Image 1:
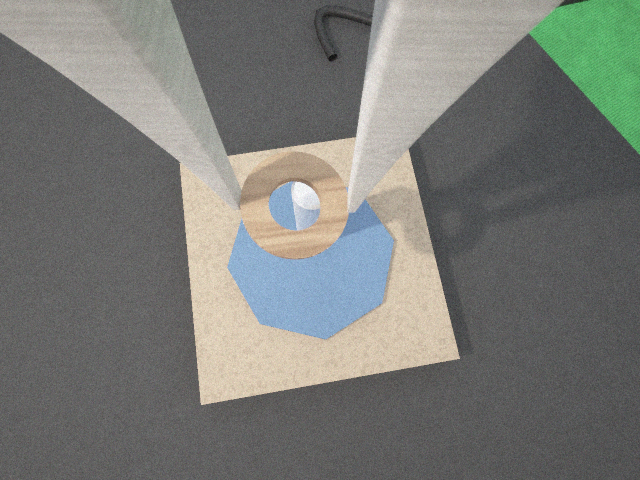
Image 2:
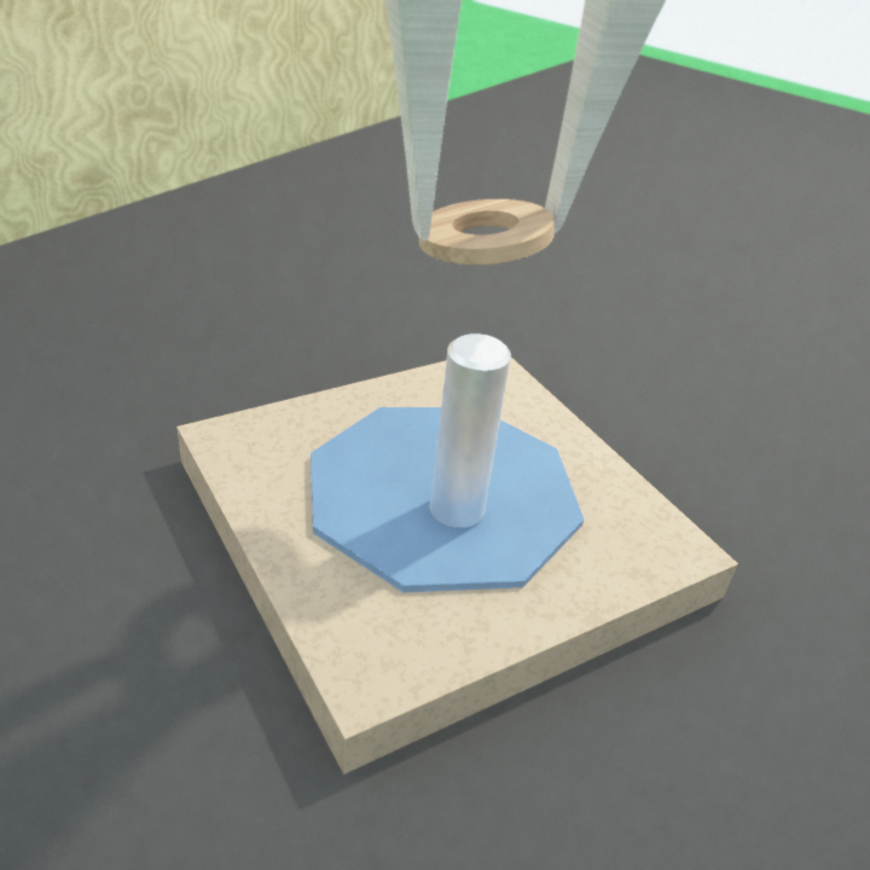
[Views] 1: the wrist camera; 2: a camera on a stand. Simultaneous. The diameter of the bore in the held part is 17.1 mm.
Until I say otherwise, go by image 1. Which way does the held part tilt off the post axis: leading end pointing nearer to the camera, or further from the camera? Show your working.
Leading end at [294, 206]
10 mm back along its center line: [297, 199]
If it were straight, that would be at [292, 195]
The difference has a component of 4.1 px nearer to the camera
At about 3.09 px/mm, that's 4.1 / 3.09 = 1.3 mm
Its top leans asin(1.3 / 10) = 7° that way, so its leading end points further from the camera
Answer: further
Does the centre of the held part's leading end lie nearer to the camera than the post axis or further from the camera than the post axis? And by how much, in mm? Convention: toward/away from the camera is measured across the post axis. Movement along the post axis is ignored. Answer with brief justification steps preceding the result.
Image 1: leading end at [294, 206], post at [312, 188]
Image 2: leading end at [486, 238], post at [479, 348]
Let g be the gap along the axis, d the offset away from image 1's camera, and s the offset to the right in image 1
s ≈ -6.7 mm
In image 1 it looks -5.8 mm out along the axis: 0.38 g + 0.92 d + 0.05 s = -5.8
In image 2 it looks 28.2 mm out along the axis: 0.85 g - 0.45 d - 0.28 s = 28.2
Solving: g = 22.8 mm, d = -15.4 mm
Answer: nearer, 15.4 mm
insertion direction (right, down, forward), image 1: [-0.01, 0.26, 0.97]
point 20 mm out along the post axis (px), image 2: [489, 279]
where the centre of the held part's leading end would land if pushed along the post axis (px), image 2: [475, 315]
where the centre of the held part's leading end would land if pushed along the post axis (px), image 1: [297, 227]
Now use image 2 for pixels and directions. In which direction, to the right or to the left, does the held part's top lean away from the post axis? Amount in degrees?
left, 10 degrees
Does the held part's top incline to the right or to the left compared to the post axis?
left
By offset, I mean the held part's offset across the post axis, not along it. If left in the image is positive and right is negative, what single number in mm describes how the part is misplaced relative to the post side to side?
+2.3 mm
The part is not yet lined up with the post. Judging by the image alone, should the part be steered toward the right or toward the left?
Toward the right
